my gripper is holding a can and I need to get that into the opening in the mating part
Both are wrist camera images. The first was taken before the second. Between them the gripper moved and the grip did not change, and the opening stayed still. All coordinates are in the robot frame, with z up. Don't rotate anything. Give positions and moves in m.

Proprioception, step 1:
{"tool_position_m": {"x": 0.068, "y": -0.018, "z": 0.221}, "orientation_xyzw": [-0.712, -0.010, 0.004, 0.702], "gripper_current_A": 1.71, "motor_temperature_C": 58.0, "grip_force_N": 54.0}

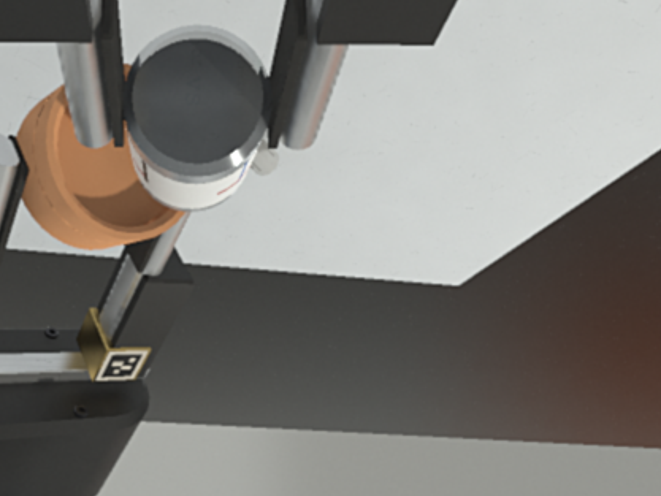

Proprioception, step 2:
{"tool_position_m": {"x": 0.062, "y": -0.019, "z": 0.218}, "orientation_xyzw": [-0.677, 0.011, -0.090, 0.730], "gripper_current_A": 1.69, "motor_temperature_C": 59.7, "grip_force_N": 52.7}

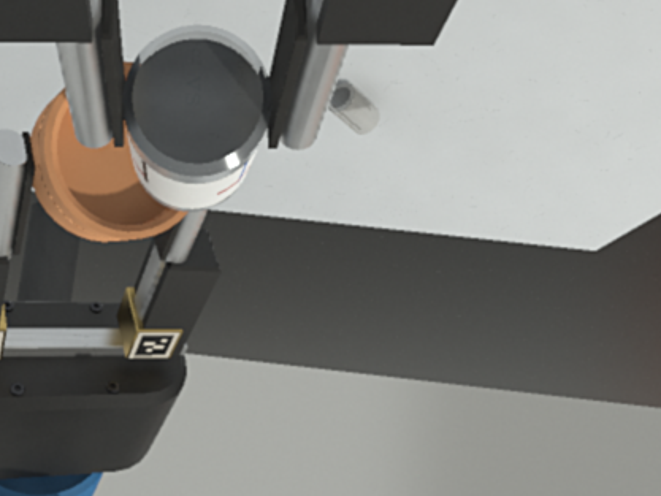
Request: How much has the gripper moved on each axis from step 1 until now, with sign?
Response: {"x": -0.006, "y": -0.001, "z": -0.003}
